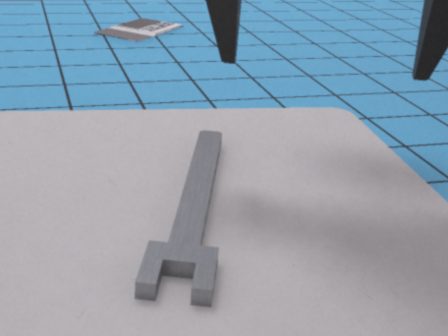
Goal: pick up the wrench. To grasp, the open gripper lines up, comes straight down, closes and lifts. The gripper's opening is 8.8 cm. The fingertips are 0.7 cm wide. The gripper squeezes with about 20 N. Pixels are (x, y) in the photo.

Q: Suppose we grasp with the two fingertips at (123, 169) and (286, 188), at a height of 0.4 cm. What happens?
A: It's held firmly, and lifts cleanly.
